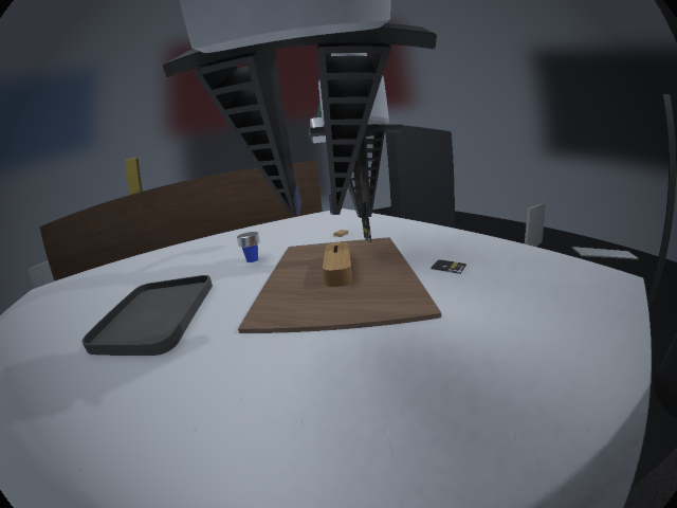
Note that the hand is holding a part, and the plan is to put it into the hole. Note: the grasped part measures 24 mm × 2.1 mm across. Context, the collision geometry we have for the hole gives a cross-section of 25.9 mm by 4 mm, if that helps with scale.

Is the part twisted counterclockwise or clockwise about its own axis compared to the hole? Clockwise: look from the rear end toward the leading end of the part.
counterclockwise

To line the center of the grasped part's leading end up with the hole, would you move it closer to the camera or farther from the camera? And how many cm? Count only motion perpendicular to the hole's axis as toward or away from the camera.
Can't tell exactly from this view: probably between 1.50 cm closer and 0.10 cm farther. I'd look again from closer, or from another side.

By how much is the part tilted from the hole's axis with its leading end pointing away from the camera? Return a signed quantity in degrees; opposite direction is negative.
-1.8
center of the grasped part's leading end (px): (367, 240)
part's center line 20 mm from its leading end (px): (365, 222)
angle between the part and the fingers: 3.1°
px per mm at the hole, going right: 0.9
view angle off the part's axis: 75.7°
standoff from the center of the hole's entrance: 0.48 cm
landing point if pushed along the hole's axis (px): (368, 244)
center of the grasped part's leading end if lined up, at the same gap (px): (335, 244)
